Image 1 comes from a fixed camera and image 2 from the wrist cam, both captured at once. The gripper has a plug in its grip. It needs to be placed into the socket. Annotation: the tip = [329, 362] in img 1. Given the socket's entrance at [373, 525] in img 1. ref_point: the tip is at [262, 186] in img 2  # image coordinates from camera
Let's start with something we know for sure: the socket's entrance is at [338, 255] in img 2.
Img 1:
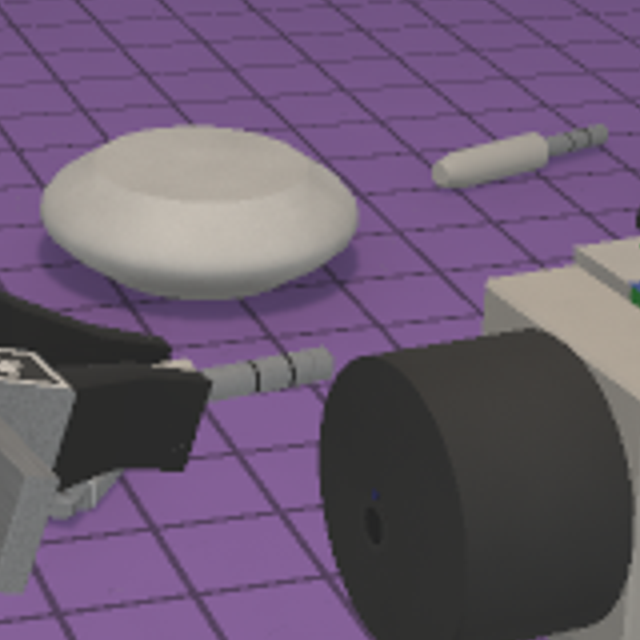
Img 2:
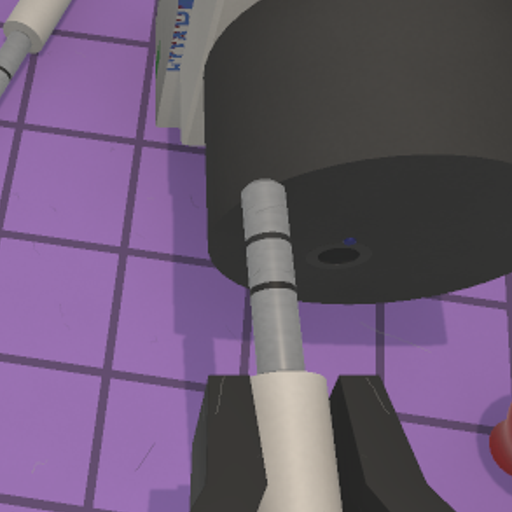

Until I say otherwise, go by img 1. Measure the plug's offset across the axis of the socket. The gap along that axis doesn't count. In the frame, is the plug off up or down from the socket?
up
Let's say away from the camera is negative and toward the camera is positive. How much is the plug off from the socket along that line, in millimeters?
-4 mm
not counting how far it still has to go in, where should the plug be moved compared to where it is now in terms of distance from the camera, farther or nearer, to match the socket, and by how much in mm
nearer, 4 mm
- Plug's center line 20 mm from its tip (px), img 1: [236, 380]
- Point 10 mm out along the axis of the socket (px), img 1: [326, 534]
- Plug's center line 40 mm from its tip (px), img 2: [289, 458]
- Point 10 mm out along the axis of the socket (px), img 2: [343, 309]
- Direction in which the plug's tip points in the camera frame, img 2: [0.00, -0.92, 0.40]
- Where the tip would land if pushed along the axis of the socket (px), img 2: [262, 179]
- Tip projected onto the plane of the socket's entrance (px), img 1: [334, 361]
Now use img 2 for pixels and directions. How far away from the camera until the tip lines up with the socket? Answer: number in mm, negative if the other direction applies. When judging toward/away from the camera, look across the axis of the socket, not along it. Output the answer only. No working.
30
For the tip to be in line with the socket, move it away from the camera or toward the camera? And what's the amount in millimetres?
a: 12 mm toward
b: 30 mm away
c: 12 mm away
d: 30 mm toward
b
